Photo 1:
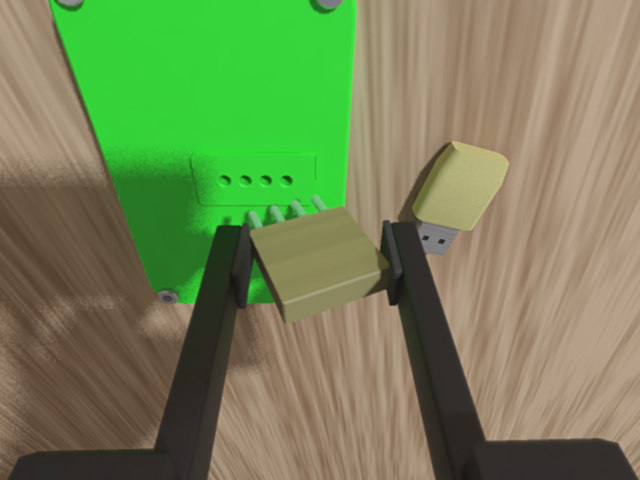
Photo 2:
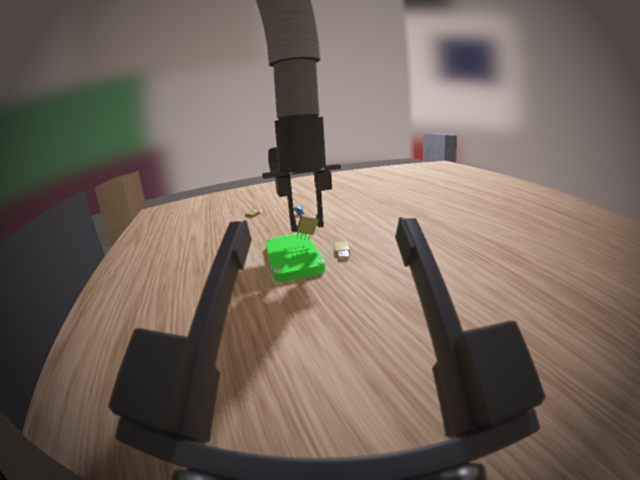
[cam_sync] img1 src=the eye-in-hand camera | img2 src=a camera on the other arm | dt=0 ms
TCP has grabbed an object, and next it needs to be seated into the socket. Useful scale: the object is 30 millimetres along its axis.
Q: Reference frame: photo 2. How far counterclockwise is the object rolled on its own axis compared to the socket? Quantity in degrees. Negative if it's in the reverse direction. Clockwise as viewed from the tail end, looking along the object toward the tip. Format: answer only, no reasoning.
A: 1
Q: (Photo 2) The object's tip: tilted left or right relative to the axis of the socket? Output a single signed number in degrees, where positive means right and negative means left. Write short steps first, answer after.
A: Tip at [302, 239]
20 mm back along its center line: [307, 224]
If it were straight, that would be at [301, 224]
The difference has a component of 6.4 px right
At about 0.84 px/mm, that's 6.4 / 0.84 = 7.6 mm
Its tail end leans asin(7.6 / 20) = 22° that way, so its tip points left
Answer: -22
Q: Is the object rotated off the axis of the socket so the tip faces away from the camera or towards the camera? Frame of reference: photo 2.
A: towards
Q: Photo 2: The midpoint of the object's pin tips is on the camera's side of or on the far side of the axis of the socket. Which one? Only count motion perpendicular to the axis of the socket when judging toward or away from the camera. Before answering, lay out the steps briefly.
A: Photo 2: tip at [302, 239], socket at [297, 247]
Photo 1: tip at [284, 206], socket at [255, 181]
Let g be the gap along the axis, d the offset away from photo 2's camera, and s the offset to the right in photo 2
s ≈ 7.5 mm
In photo 2 it looks 9.8 mm out along the axis: 0.89 g + 0.45 d - 0.01 s = 9.8
In photo 1 it looks 4.3 mm out along the axis: 0.54 g - 0.84 d - 0.06 s = 4.3
Solving: g = 10.5 mm, d = 1.1 mm
Answer: far side
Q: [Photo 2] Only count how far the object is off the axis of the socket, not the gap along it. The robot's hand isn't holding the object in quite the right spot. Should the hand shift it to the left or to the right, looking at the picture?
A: It should shift it to the left.
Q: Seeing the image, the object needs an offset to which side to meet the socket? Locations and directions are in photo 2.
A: The left
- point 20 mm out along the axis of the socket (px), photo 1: [245, 231]
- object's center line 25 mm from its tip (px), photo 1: [329, 279]
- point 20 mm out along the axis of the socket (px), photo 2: [295, 233]
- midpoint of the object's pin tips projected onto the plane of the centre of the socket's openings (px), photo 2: [303, 246]
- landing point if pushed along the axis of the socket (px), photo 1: [286, 181]
